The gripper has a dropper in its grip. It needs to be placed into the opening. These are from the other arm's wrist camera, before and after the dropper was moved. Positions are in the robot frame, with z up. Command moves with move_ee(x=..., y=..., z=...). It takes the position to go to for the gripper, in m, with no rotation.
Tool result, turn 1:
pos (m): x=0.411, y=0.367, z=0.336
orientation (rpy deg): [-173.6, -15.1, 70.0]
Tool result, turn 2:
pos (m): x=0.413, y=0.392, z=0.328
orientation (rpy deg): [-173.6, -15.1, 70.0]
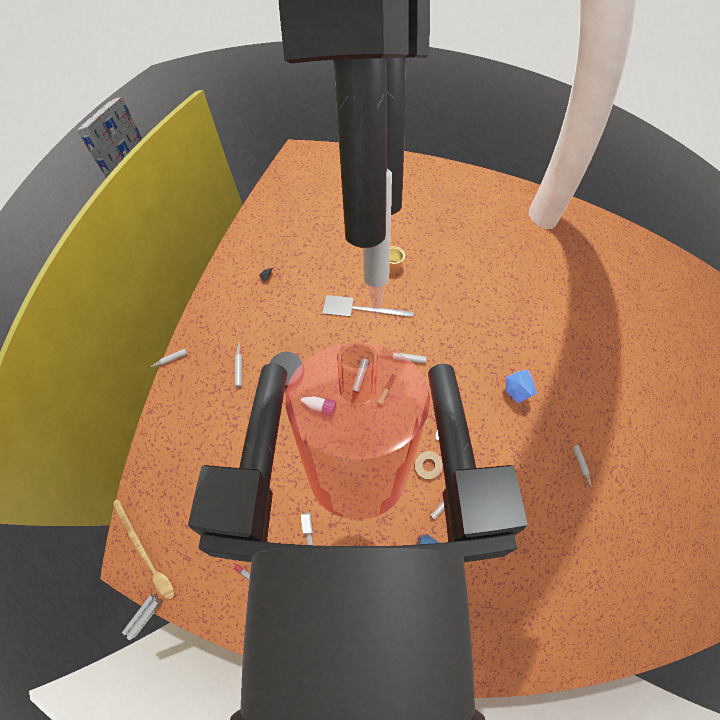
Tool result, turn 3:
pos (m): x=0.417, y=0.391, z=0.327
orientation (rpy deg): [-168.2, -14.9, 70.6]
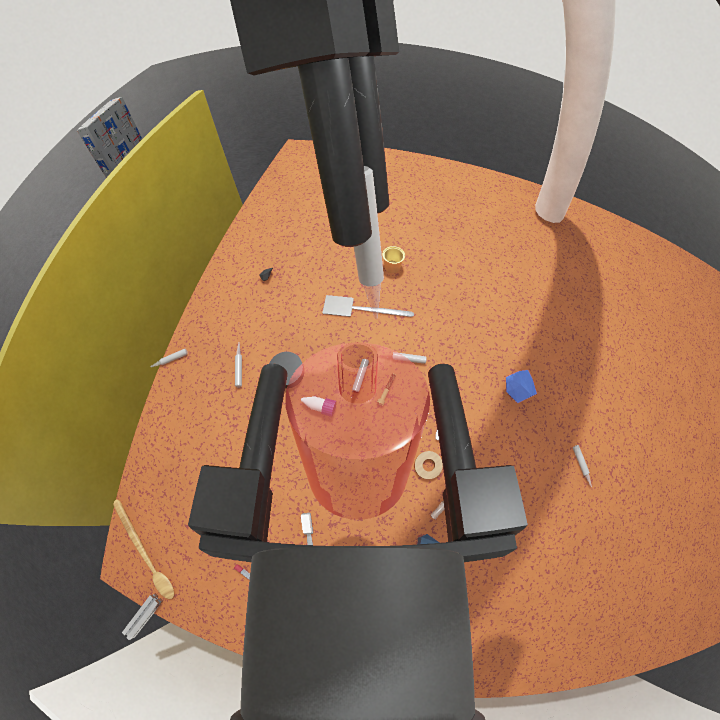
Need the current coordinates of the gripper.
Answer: x=0.417, y=0.391, z=0.327
